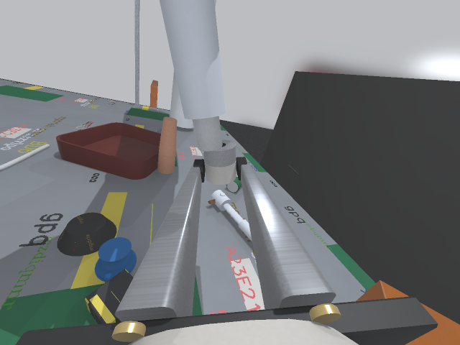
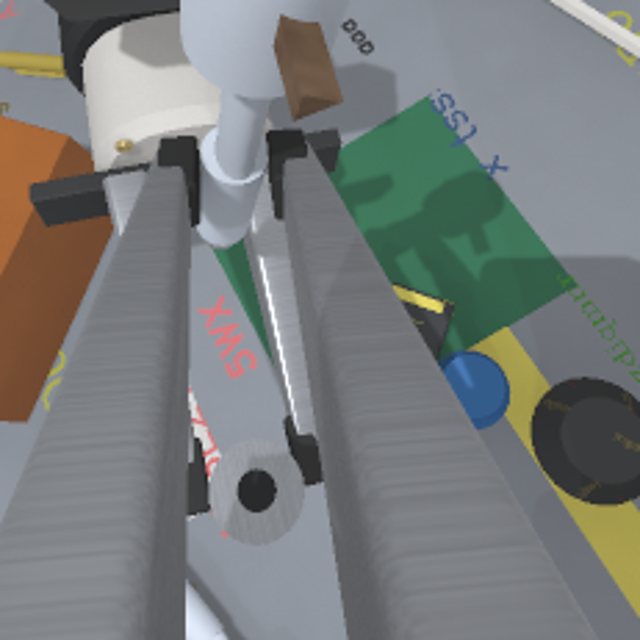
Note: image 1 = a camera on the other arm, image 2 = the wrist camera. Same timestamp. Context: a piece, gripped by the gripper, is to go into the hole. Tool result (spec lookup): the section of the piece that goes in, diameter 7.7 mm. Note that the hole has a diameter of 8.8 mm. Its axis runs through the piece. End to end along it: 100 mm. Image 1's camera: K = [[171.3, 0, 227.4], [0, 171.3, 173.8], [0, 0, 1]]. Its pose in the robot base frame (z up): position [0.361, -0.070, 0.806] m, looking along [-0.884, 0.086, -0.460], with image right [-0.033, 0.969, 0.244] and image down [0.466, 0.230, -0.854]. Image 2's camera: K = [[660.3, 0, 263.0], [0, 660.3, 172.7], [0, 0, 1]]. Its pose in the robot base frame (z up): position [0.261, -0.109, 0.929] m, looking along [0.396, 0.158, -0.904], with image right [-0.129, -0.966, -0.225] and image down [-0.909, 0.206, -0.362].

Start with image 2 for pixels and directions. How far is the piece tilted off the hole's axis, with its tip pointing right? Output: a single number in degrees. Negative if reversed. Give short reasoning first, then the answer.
Tip at [220, 234]
50 mm back along its center line: [238, 134]
If it were straight, that would be at [215, 129]
The difference has a component of 23.3 px right
At about 6.14 px/mm, that's 23.3 / 6.14 = 3.8 mm
Its rear end leans asin(3.8 / 50) = 4° that way, so its tip points left
Answer: -4
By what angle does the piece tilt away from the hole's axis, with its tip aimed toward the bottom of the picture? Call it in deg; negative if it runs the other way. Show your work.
Tip at [220, 234]
50 mm back along its center line: [238, 134]
If it were straight, that would be at [215, 129]
The difference has a component of 4.5 px toward the bottom of the picture
At about 5.38 px/mm, that's 4.5 / 5.38 = 0.8 mm
Its rear end leans asin(0.8 / 50) = 1° that way, so its tip points toward the top of the picture
Answer: -1
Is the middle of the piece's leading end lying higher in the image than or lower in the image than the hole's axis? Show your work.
Tip at [220, 234], hole at [256, 490]
Gap along the axis ≈ 18.4 mm
Pushed straight in, it lands at [221, 259]
Its miss has a component of 230.1 px toward the top of the picture
Scale that way ≈ 4.3 px/mm
Offset = 230.1 / 4.3 = 53.5 mm
Answer: Higher
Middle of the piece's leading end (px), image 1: [210, 147]
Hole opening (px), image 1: [219, 144]
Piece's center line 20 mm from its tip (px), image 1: [198, 73]
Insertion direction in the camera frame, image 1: [0.03, 0.87, 0.49]
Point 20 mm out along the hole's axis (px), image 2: [260, 491]
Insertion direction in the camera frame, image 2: [-0.04, 0.43, 0.90]
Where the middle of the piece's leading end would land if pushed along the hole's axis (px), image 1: [214, 195]
